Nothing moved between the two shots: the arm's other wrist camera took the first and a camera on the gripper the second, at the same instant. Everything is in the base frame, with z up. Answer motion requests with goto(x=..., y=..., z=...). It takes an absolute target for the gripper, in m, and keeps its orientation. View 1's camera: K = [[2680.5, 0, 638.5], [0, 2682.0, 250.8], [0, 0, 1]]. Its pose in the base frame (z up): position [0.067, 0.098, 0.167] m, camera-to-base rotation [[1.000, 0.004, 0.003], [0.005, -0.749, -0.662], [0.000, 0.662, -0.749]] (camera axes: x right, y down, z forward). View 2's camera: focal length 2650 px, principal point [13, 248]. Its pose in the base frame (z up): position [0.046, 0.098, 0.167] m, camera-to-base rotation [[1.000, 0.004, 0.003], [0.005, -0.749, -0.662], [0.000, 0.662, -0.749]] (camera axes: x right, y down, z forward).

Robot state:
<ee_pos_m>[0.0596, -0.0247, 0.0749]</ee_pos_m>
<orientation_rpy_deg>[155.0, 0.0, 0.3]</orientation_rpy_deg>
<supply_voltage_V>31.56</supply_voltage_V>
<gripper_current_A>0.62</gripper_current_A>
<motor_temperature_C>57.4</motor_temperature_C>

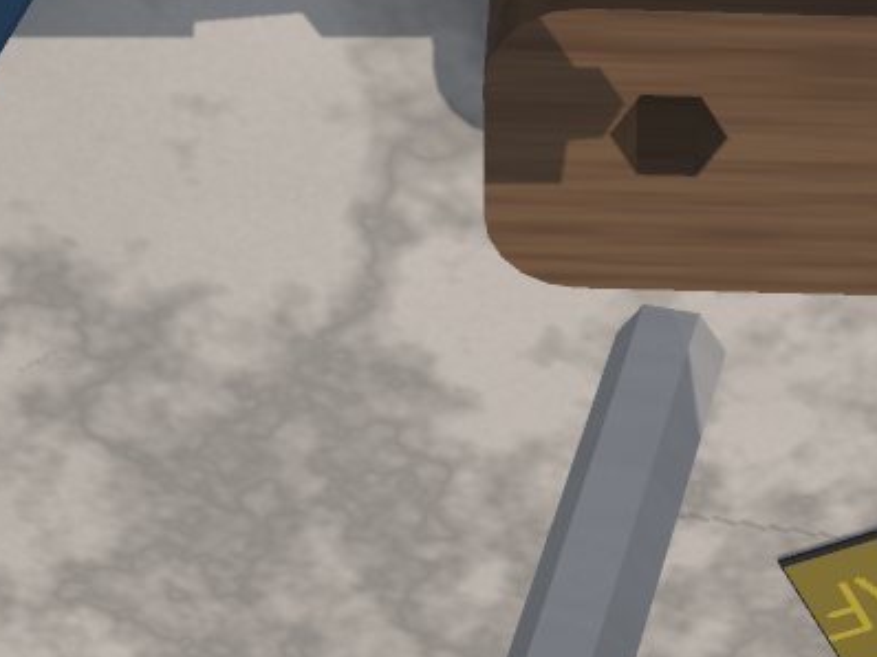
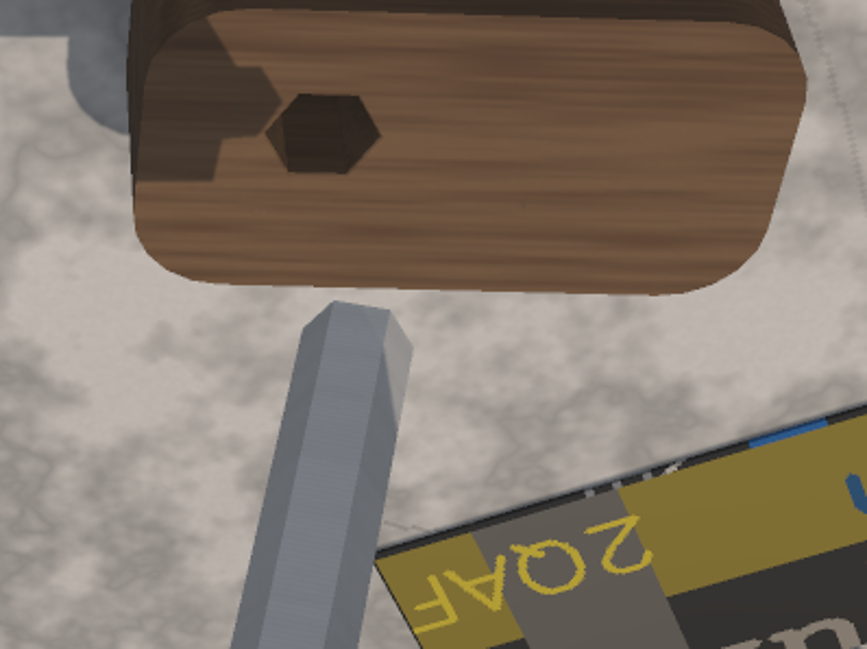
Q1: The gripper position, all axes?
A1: [0.0596, -0.0247, 0.0749]
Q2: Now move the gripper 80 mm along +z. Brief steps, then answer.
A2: Now at [0.0596, -0.0247, 0.0749]
Move by [0.0000, 0.0000, 0.0800]
x: 0.0596 + 0.0000 = 0.0596
y: -0.0247 + 0.0000 = -0.0247
z: 0.0749 + 0.0800 = 0.1549
Answer: goto(x=0.0596, y=-0.0247, z=0.1549)
